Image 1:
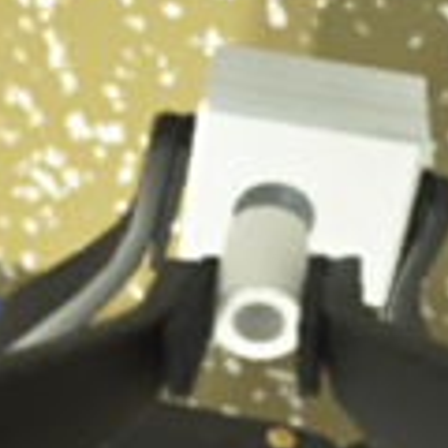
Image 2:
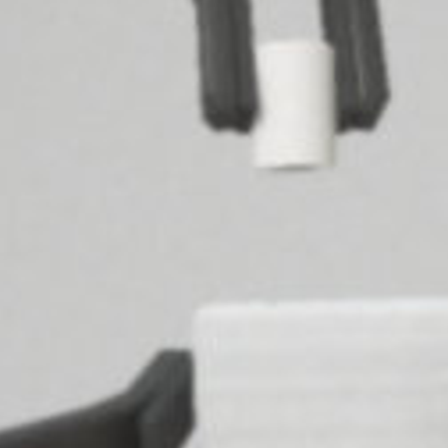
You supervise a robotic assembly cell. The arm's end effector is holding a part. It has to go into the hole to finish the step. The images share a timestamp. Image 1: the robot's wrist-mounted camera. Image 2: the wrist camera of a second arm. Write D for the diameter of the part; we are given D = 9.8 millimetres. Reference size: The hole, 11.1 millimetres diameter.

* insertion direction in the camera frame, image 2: [0.02, 1.00, 0.06]
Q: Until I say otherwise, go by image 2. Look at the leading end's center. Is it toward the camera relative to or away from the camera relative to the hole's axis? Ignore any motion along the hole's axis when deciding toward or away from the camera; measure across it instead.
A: away
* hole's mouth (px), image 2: (305, 302)
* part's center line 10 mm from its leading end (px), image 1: (261, 296)
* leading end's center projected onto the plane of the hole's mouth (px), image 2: (298, 301)
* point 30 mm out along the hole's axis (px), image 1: (259, 375)
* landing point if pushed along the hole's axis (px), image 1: (275, 166)
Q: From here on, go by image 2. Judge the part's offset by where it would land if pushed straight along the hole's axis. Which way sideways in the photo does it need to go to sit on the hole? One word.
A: right
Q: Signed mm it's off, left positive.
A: 0.8 mm
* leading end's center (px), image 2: (295, 168)
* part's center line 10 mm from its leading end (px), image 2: (294, 86)
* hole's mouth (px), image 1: (273, 216)
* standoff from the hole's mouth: 15.9 mm
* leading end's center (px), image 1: (267, 241)
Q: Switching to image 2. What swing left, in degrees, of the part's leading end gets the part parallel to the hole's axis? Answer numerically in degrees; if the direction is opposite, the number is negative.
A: 0
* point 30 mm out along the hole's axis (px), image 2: (300, 39)
